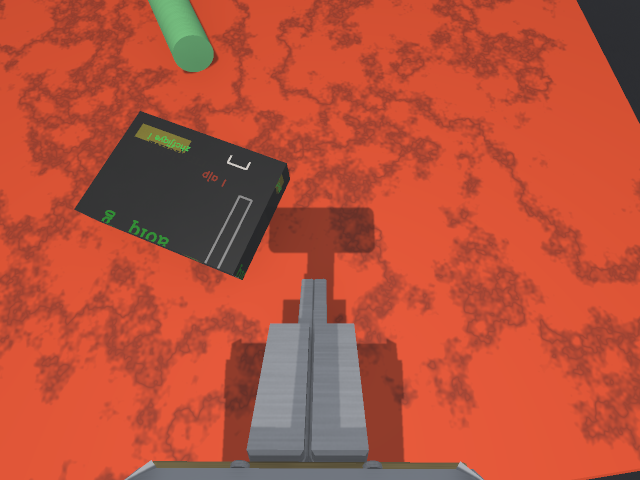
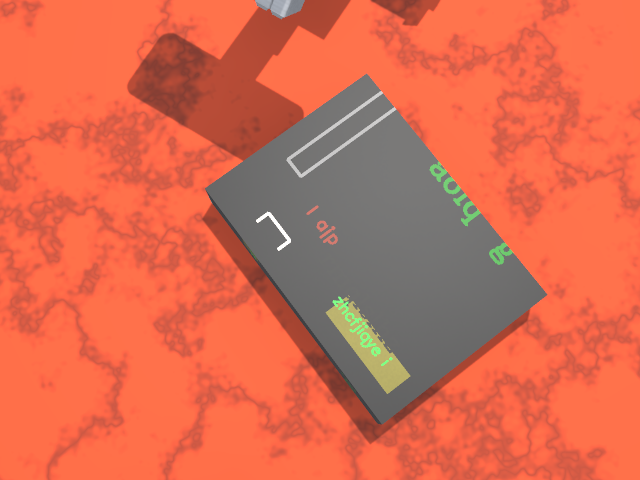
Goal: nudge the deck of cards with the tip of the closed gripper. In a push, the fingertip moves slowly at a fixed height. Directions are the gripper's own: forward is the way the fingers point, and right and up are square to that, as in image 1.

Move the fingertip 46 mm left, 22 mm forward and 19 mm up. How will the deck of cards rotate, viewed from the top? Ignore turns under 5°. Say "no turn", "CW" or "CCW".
no turn
